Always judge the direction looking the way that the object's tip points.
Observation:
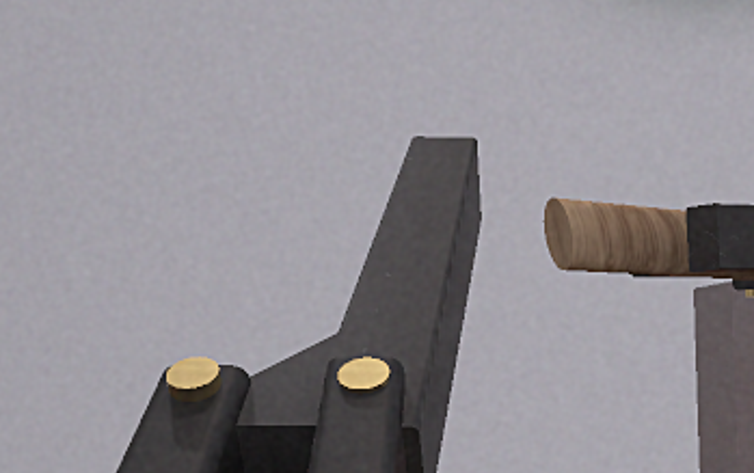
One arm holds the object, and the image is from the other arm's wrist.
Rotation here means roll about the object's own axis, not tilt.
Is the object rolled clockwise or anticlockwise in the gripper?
Clockwise
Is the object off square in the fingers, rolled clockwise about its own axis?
Yes
